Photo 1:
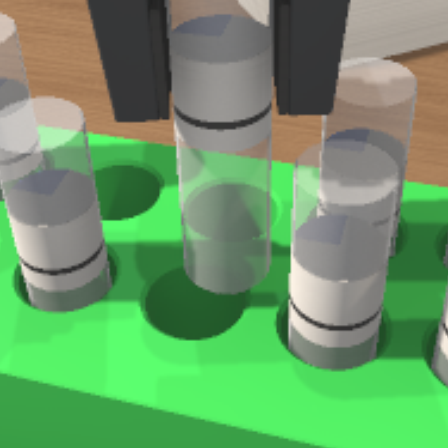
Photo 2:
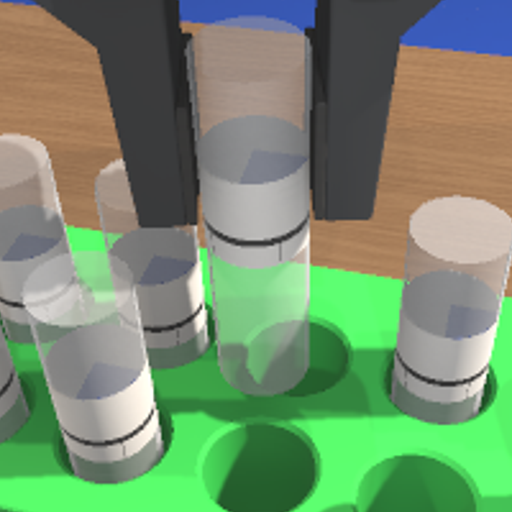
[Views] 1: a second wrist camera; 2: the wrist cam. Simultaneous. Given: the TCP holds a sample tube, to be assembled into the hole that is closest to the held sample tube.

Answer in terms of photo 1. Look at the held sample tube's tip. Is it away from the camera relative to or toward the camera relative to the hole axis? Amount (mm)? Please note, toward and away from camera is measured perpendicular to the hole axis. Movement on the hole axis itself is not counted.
away, 4.7 mm

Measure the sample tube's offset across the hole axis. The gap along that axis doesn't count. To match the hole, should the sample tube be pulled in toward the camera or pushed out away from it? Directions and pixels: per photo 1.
Pulled in

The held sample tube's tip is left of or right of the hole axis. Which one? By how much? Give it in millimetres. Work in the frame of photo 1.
right, 6.5 mm

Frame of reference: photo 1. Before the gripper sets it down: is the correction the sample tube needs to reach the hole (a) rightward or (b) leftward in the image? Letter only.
b

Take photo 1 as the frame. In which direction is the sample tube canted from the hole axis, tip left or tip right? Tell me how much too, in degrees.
left, 0.3°

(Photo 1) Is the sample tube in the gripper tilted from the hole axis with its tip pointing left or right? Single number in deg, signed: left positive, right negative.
0.3

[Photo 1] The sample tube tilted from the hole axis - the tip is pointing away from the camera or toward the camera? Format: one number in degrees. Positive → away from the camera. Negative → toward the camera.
-2.3

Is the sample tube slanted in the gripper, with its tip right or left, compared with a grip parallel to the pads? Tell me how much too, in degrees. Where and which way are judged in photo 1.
left, 0.5°
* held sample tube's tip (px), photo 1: x=227, y=266
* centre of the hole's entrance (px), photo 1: x=195, y=297
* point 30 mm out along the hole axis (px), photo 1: x=186, y=174
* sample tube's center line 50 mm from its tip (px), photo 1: x=220, y=32
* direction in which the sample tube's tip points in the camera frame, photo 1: [0.02, 0.80, 0.61]
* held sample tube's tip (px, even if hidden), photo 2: x=264, y=363
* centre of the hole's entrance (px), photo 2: x=296, y=353
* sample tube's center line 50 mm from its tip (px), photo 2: x=252, y=142
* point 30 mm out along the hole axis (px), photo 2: x=296, y=232
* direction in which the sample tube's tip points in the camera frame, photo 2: [0.04, 0.69, 0.72]
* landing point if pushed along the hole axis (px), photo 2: x=264, y=374
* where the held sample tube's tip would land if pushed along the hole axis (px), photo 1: x=227, y=277

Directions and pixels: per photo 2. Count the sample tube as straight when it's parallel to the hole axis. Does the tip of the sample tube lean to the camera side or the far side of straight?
It leans to the far side, by 2.3°.

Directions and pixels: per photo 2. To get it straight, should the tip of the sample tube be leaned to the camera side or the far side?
Lean it 2.3° to the camera side.

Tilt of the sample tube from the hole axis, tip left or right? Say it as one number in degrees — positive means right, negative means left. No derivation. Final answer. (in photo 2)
0.2
